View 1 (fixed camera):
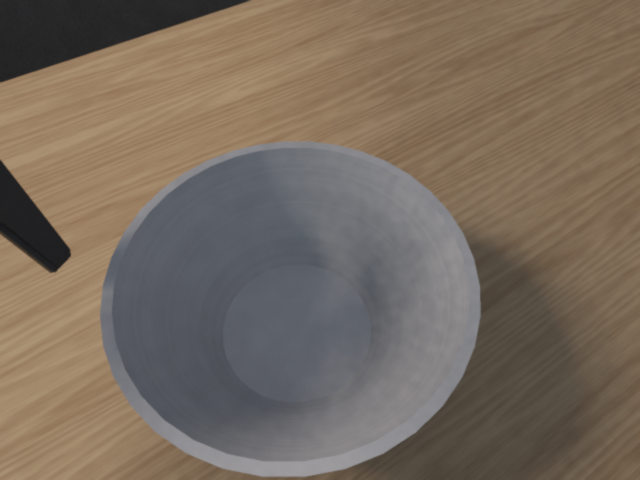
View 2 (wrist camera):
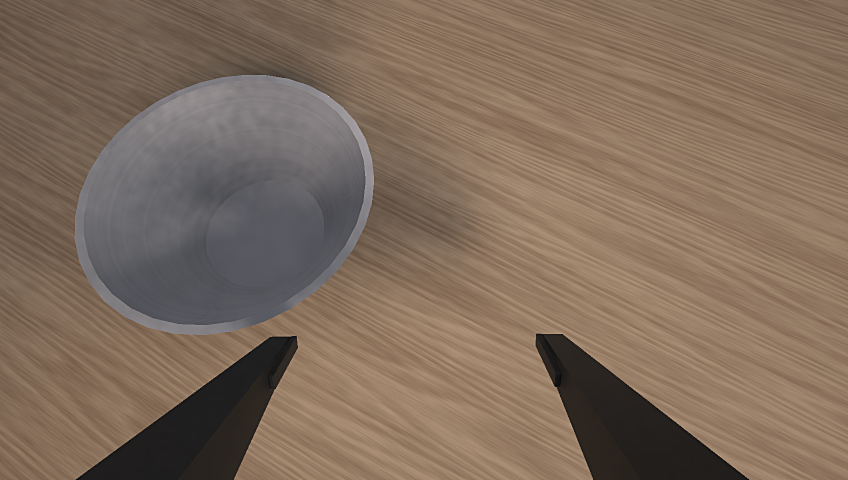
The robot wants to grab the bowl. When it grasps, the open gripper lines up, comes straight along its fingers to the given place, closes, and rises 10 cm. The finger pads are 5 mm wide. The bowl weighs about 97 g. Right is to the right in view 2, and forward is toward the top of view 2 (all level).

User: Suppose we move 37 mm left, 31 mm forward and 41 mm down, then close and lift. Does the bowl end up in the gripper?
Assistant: No

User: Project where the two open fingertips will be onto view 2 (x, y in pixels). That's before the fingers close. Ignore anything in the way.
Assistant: [250, 288] and [426, 286]

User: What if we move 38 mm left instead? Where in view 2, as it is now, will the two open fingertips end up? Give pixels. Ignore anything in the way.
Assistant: [186, 341] and [423, 339]

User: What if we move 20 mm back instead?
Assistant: [290, 406] and [542, 404]

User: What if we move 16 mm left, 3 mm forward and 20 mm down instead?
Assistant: [273, 342] and [481, 340]

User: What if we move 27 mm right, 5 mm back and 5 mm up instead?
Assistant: [376, 354] and [626, 352]
